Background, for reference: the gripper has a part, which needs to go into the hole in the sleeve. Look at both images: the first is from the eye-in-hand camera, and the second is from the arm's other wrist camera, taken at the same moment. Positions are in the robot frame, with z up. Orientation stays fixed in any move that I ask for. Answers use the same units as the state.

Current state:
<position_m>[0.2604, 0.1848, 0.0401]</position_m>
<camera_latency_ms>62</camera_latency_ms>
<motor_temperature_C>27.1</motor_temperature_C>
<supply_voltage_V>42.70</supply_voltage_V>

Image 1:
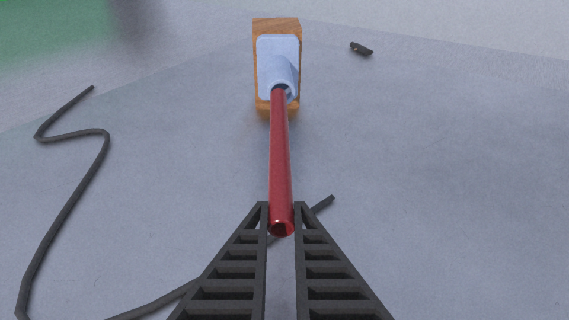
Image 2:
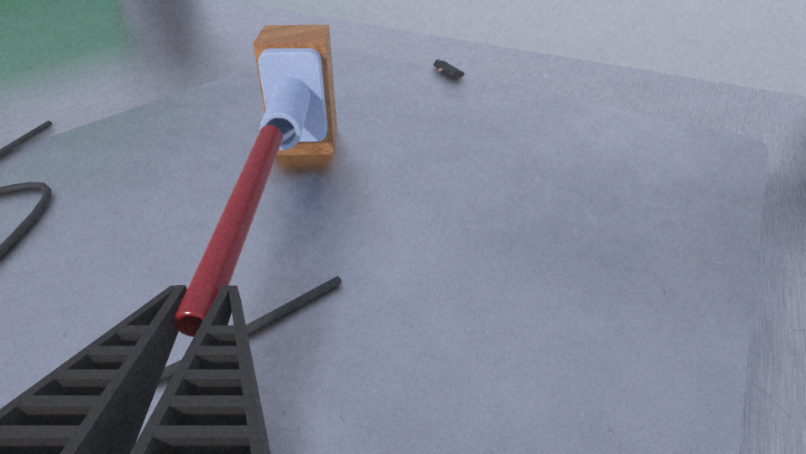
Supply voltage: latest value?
42.70 V
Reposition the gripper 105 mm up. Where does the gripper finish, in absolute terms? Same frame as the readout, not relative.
[0.2604, 0.1848, 0.1451]
